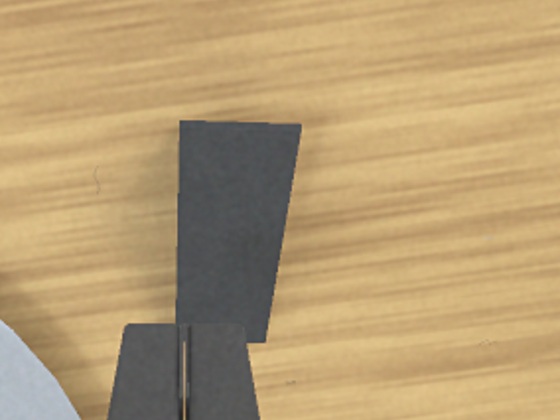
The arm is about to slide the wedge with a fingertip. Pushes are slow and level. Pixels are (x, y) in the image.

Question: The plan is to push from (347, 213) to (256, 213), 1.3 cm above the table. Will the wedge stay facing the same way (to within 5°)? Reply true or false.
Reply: true
